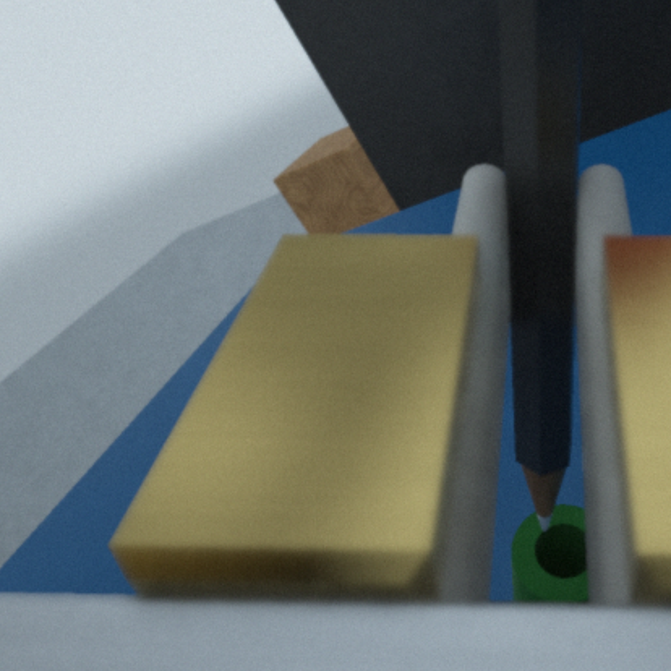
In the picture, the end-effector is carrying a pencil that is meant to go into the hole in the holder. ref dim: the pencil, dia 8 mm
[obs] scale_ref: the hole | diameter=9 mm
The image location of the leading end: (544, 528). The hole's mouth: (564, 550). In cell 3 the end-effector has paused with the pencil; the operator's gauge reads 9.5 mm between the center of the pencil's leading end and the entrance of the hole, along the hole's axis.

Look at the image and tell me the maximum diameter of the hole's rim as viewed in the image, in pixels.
59 px

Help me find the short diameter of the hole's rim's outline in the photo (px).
54 px

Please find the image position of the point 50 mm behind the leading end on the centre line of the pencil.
(542, 216)

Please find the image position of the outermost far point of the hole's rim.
(564, 523)

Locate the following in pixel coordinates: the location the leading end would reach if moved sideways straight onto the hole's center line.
(564, 509)

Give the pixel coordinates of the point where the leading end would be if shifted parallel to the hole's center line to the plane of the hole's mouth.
(544, 569)

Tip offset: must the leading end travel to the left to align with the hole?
No

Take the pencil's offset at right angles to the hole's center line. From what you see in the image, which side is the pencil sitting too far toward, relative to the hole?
The left

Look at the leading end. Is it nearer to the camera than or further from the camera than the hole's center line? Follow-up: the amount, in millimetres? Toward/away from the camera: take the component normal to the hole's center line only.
Nearer, 3.2 mm

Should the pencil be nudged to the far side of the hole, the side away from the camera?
Yes

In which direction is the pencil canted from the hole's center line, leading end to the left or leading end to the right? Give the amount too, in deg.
0 degrees

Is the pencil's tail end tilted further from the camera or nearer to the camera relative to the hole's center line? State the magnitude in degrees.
0 degrees
